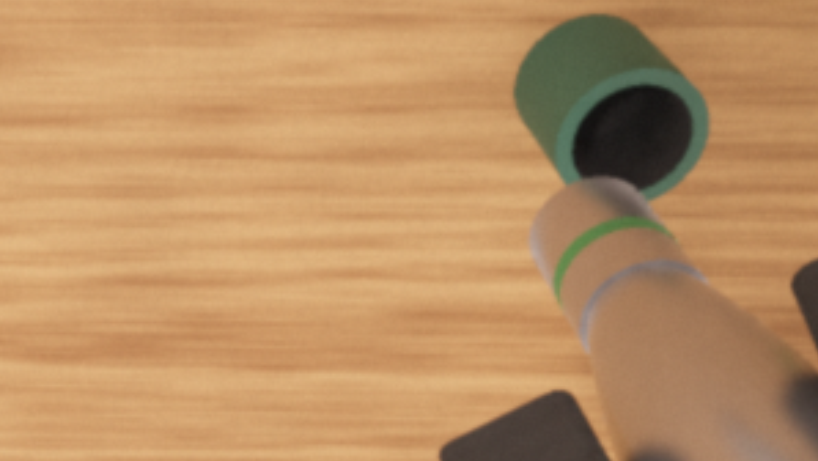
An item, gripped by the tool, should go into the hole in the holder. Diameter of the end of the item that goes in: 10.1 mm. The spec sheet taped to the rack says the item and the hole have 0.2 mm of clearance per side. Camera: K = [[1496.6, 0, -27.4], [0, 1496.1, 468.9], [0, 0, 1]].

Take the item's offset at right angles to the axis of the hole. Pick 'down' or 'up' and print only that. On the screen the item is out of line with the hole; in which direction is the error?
down

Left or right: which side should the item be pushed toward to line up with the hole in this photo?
right
